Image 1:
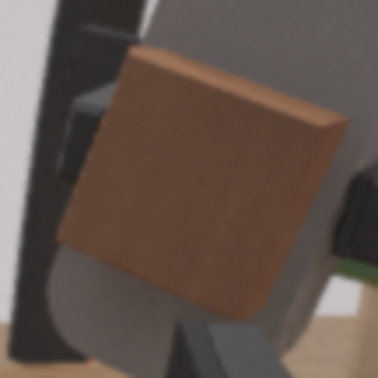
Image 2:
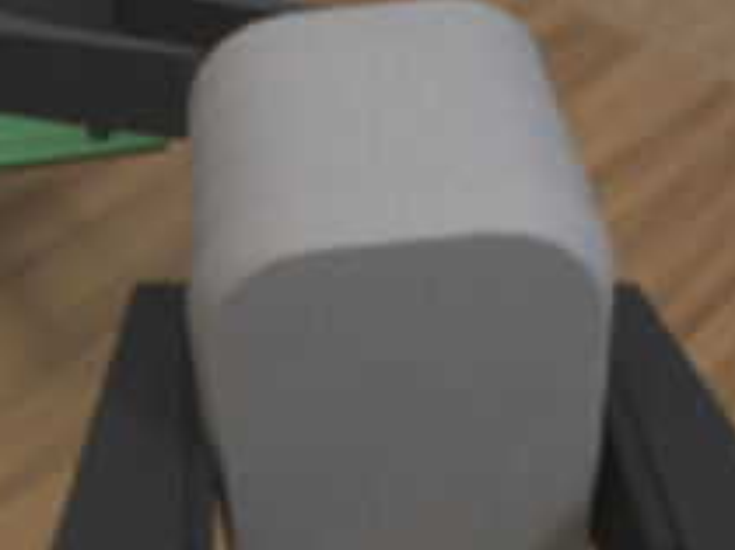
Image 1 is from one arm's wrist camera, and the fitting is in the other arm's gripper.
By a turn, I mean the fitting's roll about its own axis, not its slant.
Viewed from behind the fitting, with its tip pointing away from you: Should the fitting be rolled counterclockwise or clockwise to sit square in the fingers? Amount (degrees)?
7.3° clockwise
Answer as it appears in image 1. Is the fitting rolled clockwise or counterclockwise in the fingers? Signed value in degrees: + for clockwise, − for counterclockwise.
7.3
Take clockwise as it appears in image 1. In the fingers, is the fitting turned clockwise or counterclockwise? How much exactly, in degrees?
7.3° clockwise
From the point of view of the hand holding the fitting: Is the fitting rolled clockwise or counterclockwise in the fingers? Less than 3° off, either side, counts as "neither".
counterclockwise
